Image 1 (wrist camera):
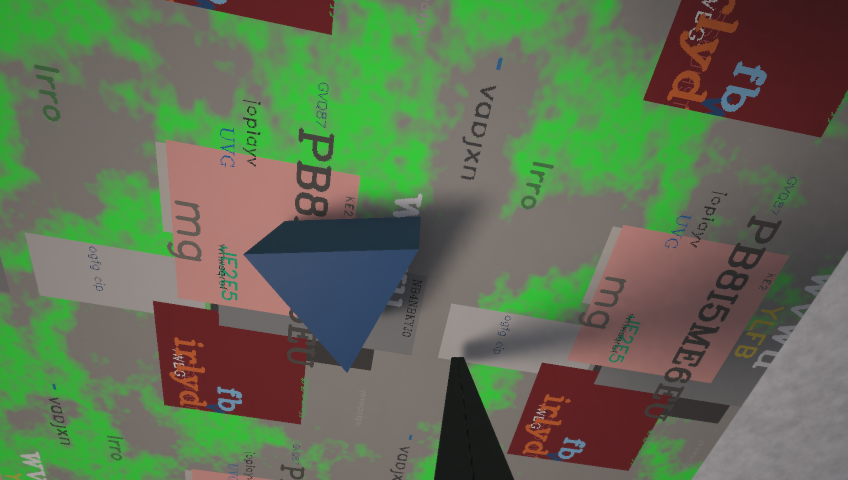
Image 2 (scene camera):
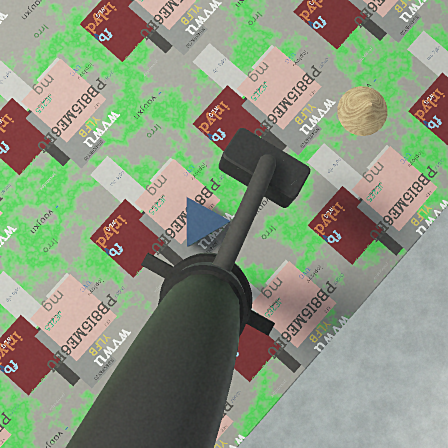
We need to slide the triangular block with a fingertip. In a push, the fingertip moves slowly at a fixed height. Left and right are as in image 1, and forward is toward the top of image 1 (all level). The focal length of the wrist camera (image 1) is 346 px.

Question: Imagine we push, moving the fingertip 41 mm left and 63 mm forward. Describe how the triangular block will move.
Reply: It slides, and turns counterclockwise by about 30° (seen from above).
